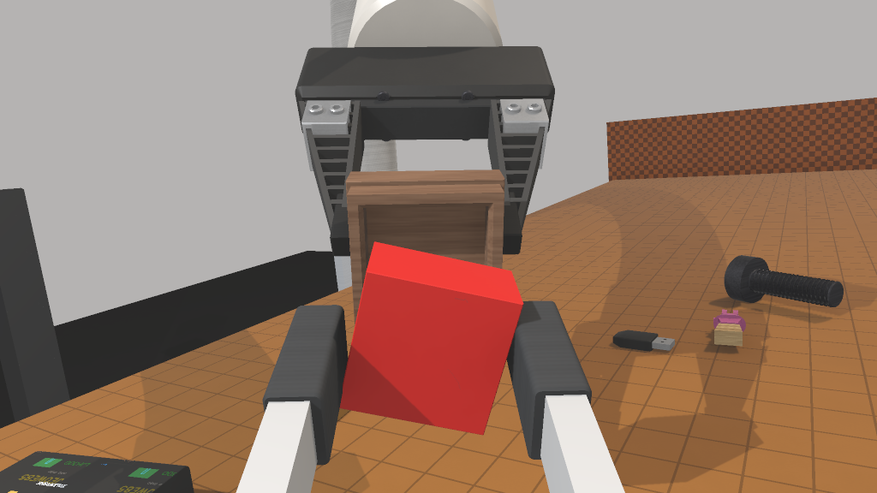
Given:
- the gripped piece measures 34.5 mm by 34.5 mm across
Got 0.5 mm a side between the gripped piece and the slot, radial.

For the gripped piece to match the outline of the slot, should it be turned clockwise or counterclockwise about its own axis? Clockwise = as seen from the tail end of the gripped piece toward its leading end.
Counterclockwise
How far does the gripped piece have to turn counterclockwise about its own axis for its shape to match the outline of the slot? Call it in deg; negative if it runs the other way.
13.7
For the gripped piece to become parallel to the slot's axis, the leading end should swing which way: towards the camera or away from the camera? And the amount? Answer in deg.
0.4 degrees towards
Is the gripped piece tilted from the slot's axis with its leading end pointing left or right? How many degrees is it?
0.6 degrees right
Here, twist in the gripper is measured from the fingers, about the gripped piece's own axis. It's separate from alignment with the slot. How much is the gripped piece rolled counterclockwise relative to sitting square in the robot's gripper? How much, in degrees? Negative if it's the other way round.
-13.7
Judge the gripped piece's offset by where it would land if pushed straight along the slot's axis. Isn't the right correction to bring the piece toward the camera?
Yes
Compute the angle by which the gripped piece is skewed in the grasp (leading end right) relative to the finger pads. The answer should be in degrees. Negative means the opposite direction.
0.6
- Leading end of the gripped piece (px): [428, 318]
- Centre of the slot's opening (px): [427, 267]
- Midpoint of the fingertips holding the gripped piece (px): [427, 333]
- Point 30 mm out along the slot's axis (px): [428, 311]
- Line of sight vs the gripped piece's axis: 25.7 degrees
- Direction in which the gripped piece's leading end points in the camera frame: [-0.02, -0.32, 0.95]
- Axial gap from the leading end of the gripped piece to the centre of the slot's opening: 24.9 mm
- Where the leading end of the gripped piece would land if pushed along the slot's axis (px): [427, 280]
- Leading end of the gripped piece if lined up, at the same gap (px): [427, 302]
